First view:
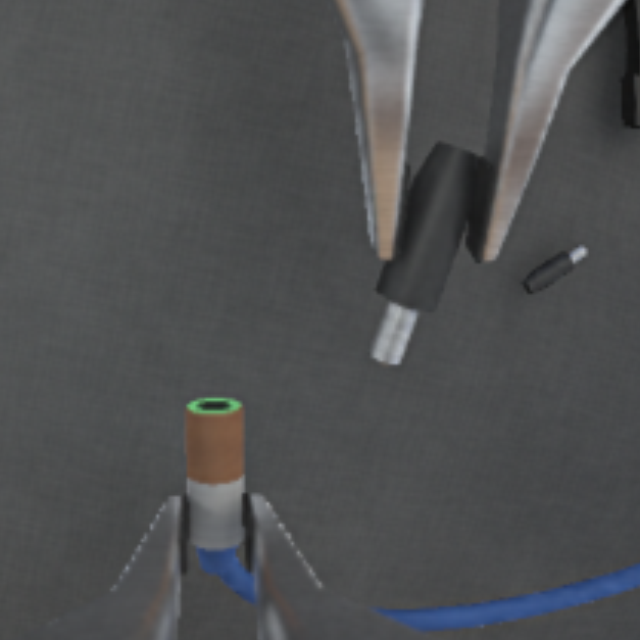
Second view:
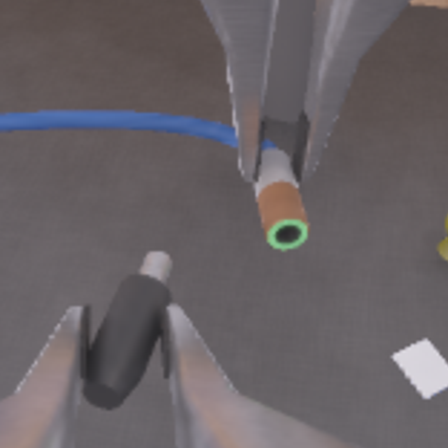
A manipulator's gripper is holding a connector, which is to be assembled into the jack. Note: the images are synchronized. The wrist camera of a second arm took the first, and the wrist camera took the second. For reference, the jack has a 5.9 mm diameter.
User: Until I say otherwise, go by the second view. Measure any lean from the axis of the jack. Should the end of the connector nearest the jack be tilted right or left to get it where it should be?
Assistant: left

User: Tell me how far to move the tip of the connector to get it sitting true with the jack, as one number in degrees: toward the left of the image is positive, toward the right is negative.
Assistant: 16°

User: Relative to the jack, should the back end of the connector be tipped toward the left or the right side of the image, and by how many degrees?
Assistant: Toward the right side, 16 degrees

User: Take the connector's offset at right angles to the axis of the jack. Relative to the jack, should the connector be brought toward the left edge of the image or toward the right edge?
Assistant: It should be brought toward the right edge.

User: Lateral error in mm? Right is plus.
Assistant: -27.1 mm

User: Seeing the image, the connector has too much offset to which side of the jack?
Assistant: The left

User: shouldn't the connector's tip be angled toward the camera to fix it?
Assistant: yes

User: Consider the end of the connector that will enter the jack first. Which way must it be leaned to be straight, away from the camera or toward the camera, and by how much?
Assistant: Toward the camera, 9°

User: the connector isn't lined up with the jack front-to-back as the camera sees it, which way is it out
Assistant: forward, toward the camera

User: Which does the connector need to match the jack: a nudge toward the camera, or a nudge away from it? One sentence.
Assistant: It needs a nudge away from the camera.

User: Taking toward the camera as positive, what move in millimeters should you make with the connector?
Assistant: -6.1 mm
